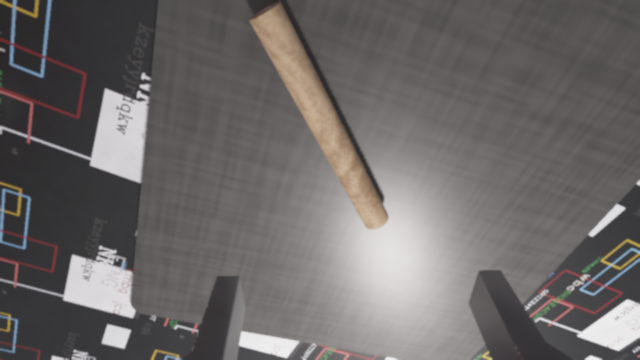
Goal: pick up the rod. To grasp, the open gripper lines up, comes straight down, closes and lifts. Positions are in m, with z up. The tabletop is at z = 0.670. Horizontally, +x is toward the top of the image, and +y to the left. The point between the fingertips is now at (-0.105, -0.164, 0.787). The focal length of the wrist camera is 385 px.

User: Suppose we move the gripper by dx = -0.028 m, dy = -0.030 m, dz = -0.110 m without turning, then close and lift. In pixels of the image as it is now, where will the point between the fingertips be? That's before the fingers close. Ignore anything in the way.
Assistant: (383, 189)

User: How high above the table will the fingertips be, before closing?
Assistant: 0.007 m

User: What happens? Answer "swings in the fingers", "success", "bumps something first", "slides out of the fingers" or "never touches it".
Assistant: success

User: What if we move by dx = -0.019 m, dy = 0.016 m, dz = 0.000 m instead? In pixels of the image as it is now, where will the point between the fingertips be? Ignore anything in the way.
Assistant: (317, 321)

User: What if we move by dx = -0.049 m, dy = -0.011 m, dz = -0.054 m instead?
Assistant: (362, 274)
